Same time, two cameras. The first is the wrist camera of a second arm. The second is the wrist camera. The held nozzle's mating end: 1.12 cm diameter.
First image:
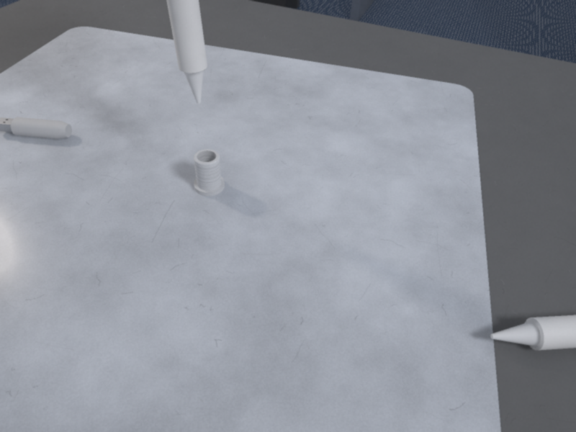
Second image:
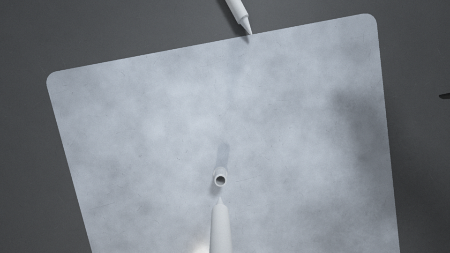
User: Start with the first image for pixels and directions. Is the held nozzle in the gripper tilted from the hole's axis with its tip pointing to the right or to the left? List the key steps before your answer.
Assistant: Tip at [198, 102]
50 mm back along its center line: [184, 11]
If it were straight, that would be at [189, 13]
The difference has a component of 5.1 px to the left
At about 2.04 px/mm, that's 5.1 / 2.04 = 2.5 mm
Its tail end leans asin(2.5 / 50) = 3° that way, so its tip points to the right
=> Right
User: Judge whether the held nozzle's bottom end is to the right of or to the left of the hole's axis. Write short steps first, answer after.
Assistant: Tip at [198, 102], hole at [206, 156]
Gap along the axis ≈ 36.0 mm
Pushed straight in, it lands at [203, 153]
Its miss has a component of 2.5 px to the left
Scale that way ≈ 1.62 px/mm
Offset = 2.5 / 1.62 = 1.5 mm
=> Left
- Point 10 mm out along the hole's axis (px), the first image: [205, 142]
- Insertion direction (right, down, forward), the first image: [-0.04, 0.72, 0.69]
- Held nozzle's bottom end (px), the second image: [219, 198]
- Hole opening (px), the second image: [220, 180]
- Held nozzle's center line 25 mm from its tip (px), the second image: [220, 214]
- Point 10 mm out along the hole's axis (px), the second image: [220, 184]
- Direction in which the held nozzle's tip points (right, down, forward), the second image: [-0.01, -0.14, 0.99]
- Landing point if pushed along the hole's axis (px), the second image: [219, 182]
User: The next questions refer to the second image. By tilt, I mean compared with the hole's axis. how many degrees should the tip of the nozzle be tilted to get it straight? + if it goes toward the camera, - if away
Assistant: -4°
